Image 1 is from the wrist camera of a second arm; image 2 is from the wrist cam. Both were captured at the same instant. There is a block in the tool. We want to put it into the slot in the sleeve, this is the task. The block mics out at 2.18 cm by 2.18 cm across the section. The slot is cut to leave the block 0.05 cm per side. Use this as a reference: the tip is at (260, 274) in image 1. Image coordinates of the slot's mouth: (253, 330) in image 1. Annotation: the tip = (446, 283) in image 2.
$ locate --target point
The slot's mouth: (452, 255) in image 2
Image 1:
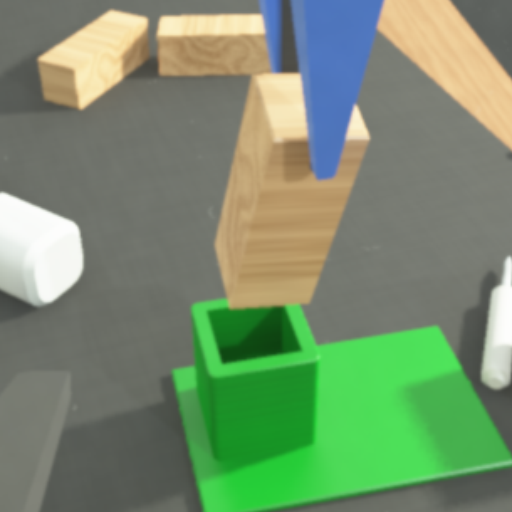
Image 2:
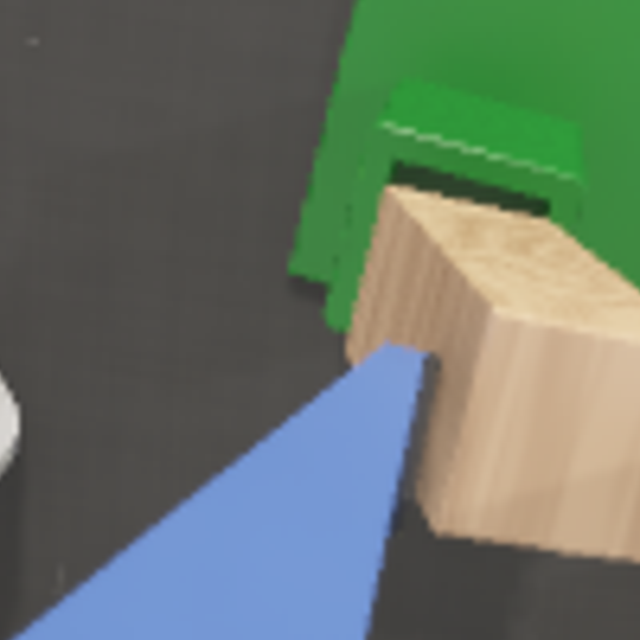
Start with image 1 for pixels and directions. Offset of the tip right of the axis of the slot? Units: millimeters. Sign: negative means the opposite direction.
2.4

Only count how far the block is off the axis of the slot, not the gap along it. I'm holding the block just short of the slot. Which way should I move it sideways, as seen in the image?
Left.

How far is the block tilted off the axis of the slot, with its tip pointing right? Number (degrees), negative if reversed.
-11

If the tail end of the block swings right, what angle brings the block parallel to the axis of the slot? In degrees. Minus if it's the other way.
-11

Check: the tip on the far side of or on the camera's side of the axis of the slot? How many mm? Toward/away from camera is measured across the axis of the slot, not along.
Far side, 0.5 mm

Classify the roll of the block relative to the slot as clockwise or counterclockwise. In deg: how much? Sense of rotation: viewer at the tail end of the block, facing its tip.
0°

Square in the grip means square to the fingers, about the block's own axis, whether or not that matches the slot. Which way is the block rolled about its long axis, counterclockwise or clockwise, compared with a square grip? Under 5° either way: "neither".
neither

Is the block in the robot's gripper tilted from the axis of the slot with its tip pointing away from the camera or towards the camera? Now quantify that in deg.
Away, 12°

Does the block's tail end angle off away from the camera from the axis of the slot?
No
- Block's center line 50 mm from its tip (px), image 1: (299, 141)
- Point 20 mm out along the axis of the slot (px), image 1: (252, 275)
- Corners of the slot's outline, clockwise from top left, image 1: (206, 310), (282, 298), (302, 351), (221, 364)
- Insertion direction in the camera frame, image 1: [0.05, 0.79, 0.61]
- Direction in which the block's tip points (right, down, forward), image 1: [-0.13, 0.64, 0.76]
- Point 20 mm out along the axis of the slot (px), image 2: (441, 301)
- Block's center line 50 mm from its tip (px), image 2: (545, 405)
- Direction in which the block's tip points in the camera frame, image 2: [-0.31, -0.18, 0.93]
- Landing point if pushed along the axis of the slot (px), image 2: (456, 239)
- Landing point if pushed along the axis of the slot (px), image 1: (261, 328)
